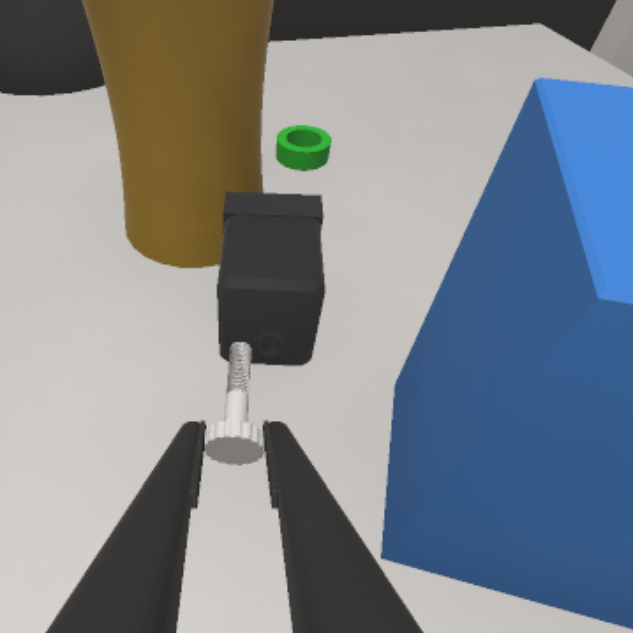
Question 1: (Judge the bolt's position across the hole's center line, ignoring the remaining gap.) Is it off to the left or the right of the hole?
left
